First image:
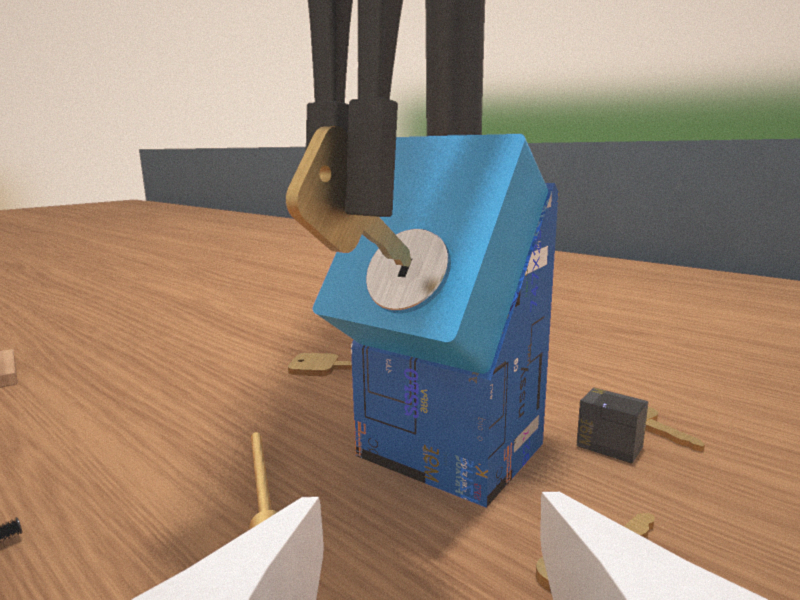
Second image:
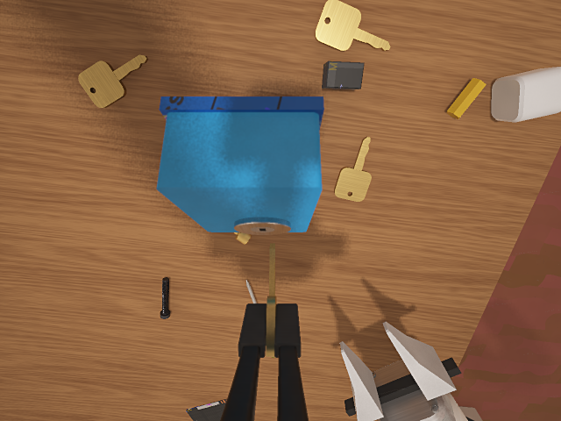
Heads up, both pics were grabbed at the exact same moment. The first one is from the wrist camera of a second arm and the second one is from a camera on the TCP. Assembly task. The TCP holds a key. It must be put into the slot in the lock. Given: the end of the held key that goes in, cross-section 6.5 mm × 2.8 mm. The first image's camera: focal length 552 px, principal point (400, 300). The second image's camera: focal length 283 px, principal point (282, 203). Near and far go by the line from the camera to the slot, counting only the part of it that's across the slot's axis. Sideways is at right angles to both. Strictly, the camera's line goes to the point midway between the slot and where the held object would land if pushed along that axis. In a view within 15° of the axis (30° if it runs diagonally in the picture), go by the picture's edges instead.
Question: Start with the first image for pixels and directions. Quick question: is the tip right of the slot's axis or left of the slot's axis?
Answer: right
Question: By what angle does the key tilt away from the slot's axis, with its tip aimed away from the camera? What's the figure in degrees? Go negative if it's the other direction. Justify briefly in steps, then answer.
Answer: Tip at (406, 263)
50 mm back along its center line: (309, 163)
If it were straight, that would be at (309, 163)
The difference has a component of 0.0 px farther from the camera
At about 2.54 px/mm, that's 0.0 / 2.54 = 0.0 mm
Its rear end leans asin(0.0 / 50) = 0° that way
So: 0
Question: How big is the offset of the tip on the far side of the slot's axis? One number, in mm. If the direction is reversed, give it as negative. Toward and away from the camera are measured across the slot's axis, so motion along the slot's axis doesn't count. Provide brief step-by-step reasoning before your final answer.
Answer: The first image: tip at (406, 263), slot at (404, 267)
The second image: tip at (272, 243), slot at (262, 229)
Let g be the gap along the axis, d the offset away from the first image's camera, and s the offset to the right in the first image
s ≈ 1.4 mm
In the first image it looks 0.6 mm out along the axis: 0.65 g + 0.76 d = 0.6
In the second image it looks 7.2 mm out along the axis: 0.98 g - 0.09 d - 0.19 s = 7.2
Solving: g = 7.1 mm, d = -5.3 mm
So: -5.3
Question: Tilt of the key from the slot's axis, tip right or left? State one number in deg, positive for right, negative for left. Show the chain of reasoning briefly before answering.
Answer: Tip at (406, 263)
50 mm back along its center line: (309, 163)
If it were straight, that would be at (309, 163)
The difference has a component of 0.0 px right
At about 4.24 px/mm, that's 0.0 / 4.24 = 0.0 mm
Its rear end leans asin(0.0 / 50) = 0° that way
So: 0
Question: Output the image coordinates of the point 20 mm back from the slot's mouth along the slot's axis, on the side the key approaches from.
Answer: (373, 236)
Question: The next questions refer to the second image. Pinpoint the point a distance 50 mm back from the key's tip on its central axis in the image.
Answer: (271, 350)
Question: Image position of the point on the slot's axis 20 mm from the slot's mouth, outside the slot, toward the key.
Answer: (261, 268)
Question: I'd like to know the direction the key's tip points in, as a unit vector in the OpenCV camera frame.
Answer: [0.00, -0.95, 0.30]
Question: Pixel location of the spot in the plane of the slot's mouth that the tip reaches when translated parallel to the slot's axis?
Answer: (272, 230)
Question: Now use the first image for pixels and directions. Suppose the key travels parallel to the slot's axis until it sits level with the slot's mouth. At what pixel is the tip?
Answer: (416, 273)
